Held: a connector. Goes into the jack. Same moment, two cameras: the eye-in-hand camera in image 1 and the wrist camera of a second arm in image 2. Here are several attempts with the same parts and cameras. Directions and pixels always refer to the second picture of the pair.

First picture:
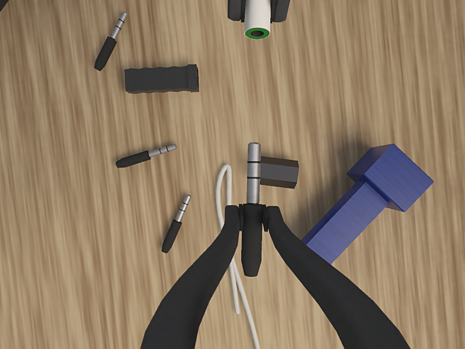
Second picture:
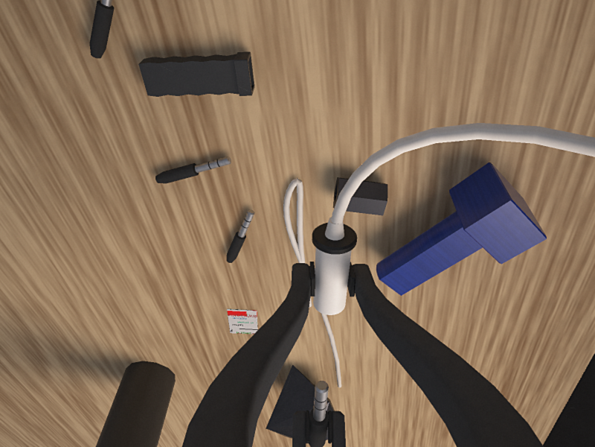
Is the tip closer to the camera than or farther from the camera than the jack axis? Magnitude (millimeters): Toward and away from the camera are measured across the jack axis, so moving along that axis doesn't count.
closer, 2 mm

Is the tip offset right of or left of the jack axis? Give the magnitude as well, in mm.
0 mm

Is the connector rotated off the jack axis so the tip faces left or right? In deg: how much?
right, 0.6°

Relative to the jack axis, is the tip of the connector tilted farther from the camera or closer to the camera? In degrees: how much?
closer, 3.4°

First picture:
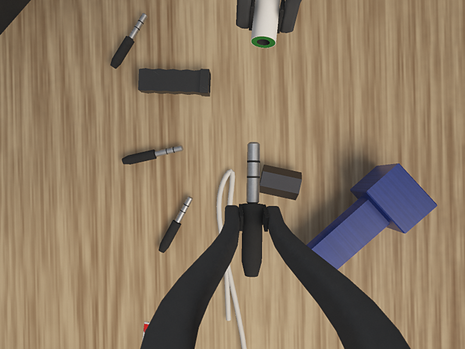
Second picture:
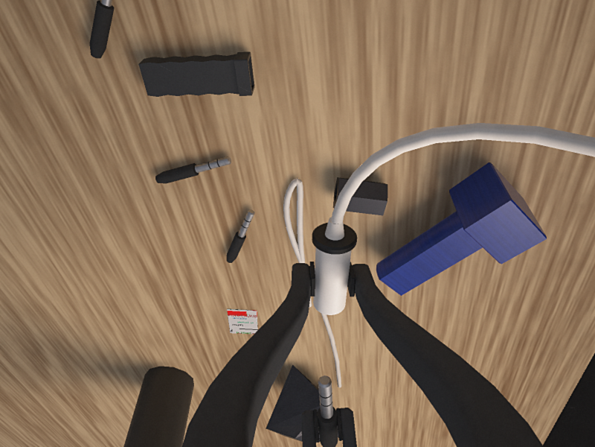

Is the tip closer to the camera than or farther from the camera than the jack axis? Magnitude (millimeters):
closer, 1 mm

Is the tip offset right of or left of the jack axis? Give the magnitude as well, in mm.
right, 1 mm

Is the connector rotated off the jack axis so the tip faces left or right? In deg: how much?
left, 4.9°

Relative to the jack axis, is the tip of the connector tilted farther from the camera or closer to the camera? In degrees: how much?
closer, 1.8°
